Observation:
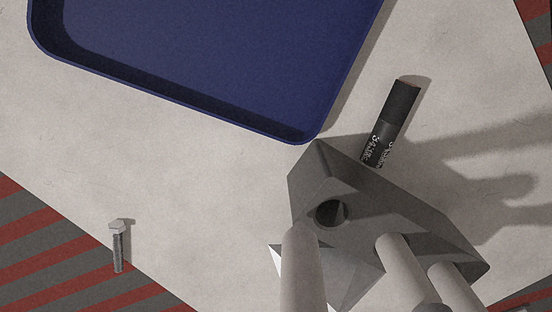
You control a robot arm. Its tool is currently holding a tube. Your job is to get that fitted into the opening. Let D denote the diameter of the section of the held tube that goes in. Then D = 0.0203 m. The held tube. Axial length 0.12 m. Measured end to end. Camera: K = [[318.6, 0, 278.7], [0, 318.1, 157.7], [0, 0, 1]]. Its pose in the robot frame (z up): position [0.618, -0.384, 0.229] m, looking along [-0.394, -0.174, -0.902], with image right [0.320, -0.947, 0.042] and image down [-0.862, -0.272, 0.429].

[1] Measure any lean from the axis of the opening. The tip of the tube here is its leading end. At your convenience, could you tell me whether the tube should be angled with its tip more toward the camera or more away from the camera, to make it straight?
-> Toward

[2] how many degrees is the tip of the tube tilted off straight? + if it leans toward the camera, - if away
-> -6°

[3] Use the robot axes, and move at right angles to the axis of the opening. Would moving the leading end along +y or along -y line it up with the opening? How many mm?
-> -y, 21 mm

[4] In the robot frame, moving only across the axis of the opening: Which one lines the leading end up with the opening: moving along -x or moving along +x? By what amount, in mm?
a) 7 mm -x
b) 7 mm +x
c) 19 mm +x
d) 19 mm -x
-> b

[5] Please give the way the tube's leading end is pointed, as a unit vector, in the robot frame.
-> [-0.07, -0.10, -0.99]

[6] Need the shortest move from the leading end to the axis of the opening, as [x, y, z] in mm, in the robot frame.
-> [7.0, -21.5, 0.0]

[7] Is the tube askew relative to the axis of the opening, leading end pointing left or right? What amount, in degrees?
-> right, 3°

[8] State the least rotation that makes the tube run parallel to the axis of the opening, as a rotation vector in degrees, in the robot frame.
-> [6, -4, 0]

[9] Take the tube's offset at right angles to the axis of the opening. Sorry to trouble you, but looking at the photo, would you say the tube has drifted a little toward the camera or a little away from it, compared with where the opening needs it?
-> toward

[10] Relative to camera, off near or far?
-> Near
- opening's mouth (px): [332, 215]
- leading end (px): [298, 224]
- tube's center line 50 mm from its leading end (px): [302, 282]
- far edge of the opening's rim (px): [335, 228]
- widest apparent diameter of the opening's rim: 34 px
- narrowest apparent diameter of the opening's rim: 27 px
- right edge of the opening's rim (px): [349, 211]
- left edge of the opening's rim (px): [316, 219]
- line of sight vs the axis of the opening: 37°
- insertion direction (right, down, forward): [-0.04, -0.43, 0.90]
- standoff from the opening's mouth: 9 mm
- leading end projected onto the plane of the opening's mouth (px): [297, 216]
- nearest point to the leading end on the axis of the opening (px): [335, 224]
